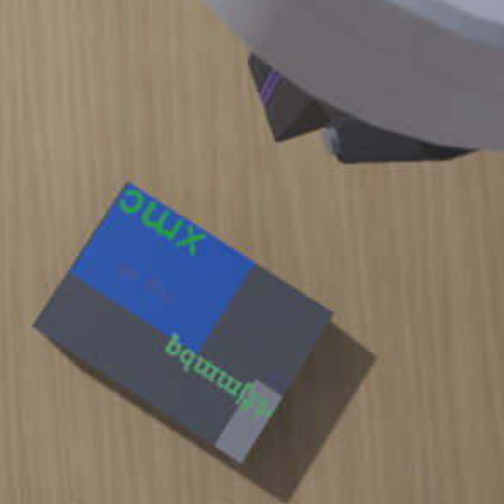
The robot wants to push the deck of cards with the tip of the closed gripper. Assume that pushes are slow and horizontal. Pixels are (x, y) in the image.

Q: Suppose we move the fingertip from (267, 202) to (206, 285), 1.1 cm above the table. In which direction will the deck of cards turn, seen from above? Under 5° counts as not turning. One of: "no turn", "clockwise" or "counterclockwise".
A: no turn
